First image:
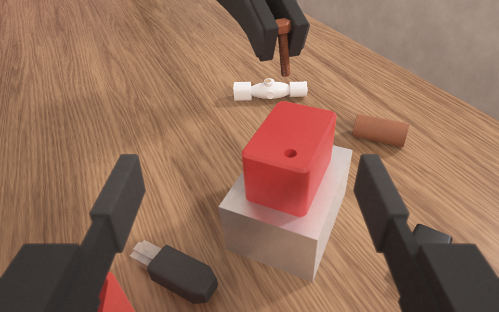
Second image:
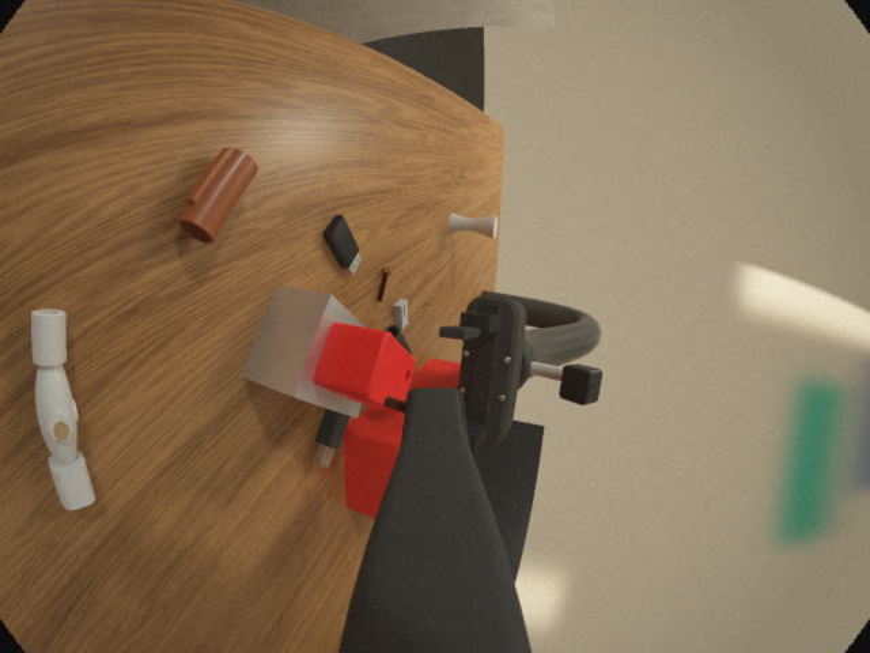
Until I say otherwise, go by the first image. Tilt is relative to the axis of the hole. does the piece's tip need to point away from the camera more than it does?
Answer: no

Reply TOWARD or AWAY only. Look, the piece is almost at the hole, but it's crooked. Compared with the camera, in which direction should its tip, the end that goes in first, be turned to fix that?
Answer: TOWARD

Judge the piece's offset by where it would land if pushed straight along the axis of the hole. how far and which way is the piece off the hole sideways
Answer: 2.8 mm left

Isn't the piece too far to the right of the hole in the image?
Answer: No

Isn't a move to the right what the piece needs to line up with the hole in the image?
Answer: Yes

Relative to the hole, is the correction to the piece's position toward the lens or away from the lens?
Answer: Toward the lens

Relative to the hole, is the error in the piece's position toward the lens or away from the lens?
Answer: Away from the lens

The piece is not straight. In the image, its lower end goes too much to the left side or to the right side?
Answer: right

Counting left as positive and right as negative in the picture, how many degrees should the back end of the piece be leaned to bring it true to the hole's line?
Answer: -5°
